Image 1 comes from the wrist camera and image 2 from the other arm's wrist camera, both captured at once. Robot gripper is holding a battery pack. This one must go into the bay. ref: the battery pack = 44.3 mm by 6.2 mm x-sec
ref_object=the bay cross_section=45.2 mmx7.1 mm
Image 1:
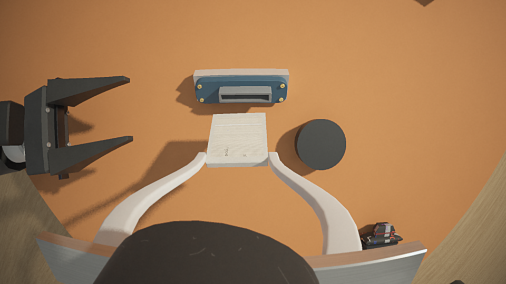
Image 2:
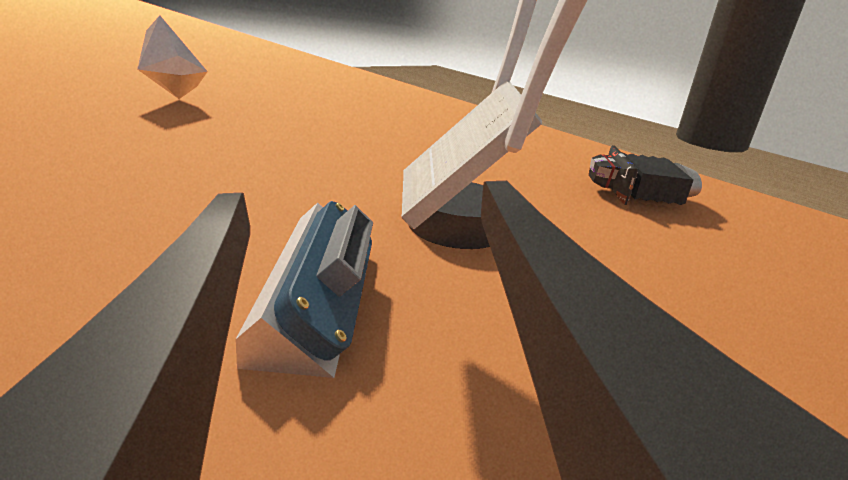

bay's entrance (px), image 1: (245, 97)
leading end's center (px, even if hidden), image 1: (239, 115)
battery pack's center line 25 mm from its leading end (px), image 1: (238, 136)
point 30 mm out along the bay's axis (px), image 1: (244, 118)
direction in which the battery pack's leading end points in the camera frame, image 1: [-0.01, -0.75, 0.67]
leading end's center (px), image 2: (407, 198)
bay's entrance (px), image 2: (358, 238)
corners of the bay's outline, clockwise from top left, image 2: (358, 209), (370, 220), (357, 272), (343, 259)
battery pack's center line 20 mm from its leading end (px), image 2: (448, 162)
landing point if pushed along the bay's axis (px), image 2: (355, 241)
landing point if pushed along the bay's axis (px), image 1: (240, 97)
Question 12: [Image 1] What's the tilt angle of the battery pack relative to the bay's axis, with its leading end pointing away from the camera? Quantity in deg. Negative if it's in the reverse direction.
0
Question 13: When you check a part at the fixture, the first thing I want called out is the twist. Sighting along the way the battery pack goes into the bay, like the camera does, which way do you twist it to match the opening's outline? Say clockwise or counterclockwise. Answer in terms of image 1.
clockwise
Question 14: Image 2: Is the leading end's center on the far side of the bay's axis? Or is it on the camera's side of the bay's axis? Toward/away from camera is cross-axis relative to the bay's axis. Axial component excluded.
camera's side
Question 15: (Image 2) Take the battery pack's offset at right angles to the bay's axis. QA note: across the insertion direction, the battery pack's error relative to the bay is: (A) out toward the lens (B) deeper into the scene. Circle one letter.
A
